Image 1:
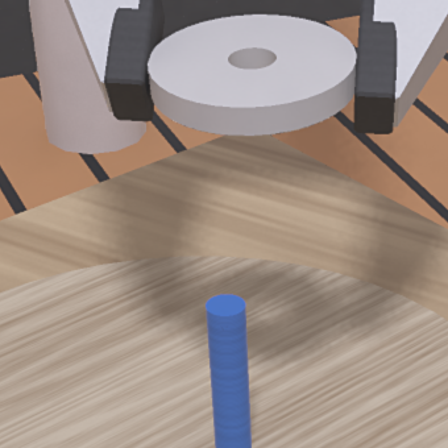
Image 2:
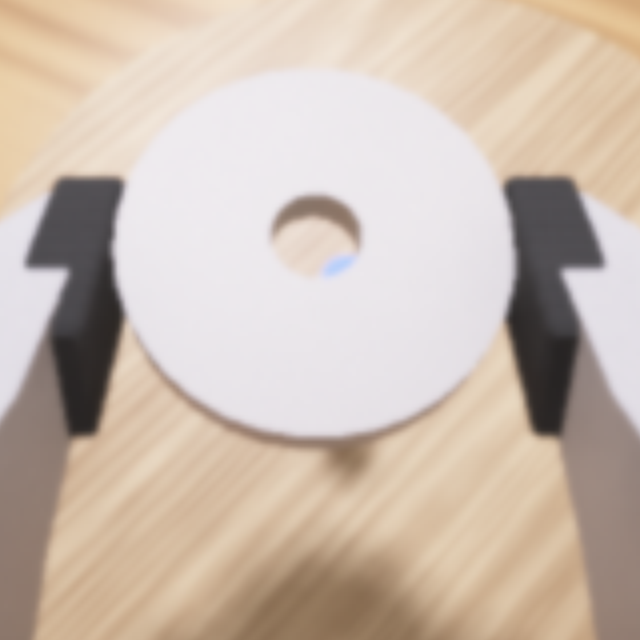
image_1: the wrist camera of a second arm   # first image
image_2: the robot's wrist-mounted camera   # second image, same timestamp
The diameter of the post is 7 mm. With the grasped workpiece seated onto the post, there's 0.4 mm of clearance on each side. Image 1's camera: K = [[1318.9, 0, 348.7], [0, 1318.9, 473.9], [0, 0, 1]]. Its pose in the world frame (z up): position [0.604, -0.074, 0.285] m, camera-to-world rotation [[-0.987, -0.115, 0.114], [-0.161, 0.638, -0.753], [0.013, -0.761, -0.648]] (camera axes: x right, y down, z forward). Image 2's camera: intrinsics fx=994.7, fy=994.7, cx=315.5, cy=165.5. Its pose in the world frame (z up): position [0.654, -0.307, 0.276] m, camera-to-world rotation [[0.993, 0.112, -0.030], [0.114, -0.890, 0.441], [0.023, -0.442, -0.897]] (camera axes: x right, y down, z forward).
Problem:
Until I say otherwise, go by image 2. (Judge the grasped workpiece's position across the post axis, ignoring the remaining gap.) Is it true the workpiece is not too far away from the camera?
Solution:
Yes
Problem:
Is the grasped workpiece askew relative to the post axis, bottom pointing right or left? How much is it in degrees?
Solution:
left, 1.3°
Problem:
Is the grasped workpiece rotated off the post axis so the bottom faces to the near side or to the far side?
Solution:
near side
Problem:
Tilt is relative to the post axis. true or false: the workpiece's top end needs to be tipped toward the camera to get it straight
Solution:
true
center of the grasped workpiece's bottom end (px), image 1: (254, 87)
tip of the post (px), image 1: (225, 305)
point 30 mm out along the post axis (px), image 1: (216, 147)
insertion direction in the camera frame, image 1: [-0.01, 0.76, 0.65]
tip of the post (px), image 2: (348, 281)
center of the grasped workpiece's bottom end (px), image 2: (313, 258)
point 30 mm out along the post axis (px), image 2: (364, 178)
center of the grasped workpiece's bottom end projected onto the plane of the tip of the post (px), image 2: (307, 364)
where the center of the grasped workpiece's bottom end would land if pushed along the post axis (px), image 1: (260, 274)
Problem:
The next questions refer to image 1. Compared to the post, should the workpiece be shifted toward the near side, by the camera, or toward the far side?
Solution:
Toward the near side, 10 mm.
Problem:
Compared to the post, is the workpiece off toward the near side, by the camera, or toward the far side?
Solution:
Toward the far side, 10 mm.
